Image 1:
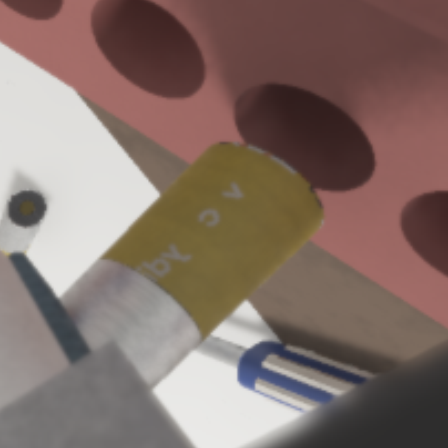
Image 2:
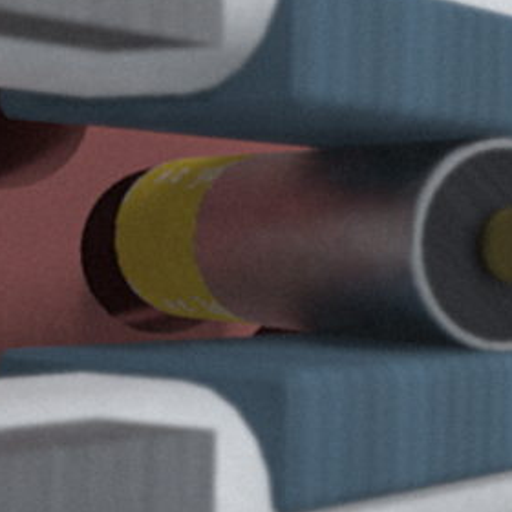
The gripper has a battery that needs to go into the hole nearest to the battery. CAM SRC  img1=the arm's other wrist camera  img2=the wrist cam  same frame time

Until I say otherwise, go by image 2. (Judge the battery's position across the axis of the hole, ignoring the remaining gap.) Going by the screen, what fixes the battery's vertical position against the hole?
Bring it lower
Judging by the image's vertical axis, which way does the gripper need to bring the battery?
Down
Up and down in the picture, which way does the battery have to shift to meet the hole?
Down
